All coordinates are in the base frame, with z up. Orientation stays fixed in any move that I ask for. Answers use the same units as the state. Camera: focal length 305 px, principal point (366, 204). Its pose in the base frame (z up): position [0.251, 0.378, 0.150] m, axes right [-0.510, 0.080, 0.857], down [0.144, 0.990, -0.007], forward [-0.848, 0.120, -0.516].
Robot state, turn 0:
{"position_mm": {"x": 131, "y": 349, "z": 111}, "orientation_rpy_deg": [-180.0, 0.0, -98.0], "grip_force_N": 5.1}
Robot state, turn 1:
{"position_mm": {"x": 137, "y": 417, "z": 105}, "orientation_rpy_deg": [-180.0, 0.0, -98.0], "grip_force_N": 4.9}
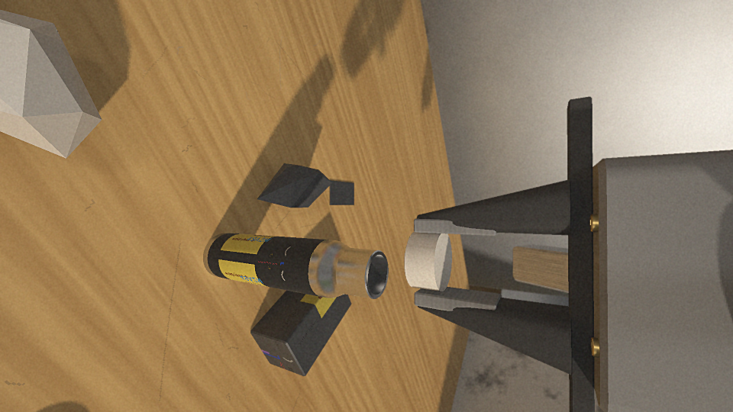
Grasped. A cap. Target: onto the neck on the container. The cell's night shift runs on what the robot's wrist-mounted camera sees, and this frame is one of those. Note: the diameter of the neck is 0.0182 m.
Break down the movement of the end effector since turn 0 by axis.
{"x": 6, "y": 68, "z": -6}

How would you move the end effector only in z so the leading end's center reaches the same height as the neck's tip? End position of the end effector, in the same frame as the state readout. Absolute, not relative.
{"x": 137, "y": 417, "z": 97}

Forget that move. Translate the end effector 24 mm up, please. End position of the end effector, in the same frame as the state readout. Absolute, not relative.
{"x": 137, "y": 417, "z": 129}
